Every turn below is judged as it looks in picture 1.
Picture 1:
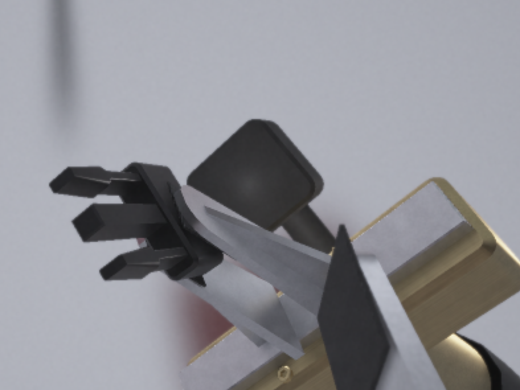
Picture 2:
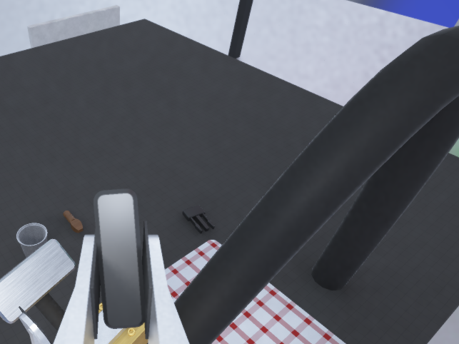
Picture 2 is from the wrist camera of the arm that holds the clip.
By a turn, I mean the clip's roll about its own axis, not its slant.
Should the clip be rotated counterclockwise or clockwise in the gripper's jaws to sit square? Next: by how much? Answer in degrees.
4 degrees counterclockwise
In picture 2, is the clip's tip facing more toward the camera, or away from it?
Away
